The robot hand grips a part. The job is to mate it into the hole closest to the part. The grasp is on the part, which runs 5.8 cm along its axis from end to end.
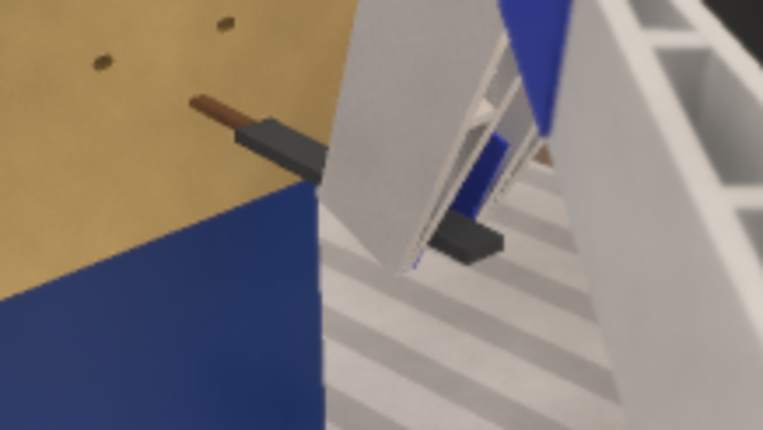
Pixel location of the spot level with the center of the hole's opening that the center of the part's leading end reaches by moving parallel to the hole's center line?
(103, 69)
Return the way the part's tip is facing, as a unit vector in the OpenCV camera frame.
[-0.59, -0.23, 0.77]
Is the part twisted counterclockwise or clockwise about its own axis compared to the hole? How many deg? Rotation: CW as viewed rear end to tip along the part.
Can't tell exactly from this view: somewhere between 32° clockwise and 16° counterclockwise. A closer look or another angle would help.
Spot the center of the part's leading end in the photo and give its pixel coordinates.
(197, 101)
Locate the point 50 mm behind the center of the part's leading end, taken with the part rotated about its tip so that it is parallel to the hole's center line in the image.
(452, 187)
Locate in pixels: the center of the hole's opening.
(103, 63)
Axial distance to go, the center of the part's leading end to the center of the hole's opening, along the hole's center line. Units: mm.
22.8 mm
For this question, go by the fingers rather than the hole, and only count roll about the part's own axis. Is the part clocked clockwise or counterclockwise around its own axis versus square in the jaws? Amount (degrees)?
Can't tell exactly from this view: somewhere between 27° clockwise and 21° counterclockwise. A closer look or another angle would help.
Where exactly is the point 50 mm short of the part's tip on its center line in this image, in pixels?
(437, 225)
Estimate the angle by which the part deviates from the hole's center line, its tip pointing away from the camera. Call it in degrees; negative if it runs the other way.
0
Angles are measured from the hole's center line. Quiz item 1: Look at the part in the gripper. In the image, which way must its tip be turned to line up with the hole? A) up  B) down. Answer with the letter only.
B
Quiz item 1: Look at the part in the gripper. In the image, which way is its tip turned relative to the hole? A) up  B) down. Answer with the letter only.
A
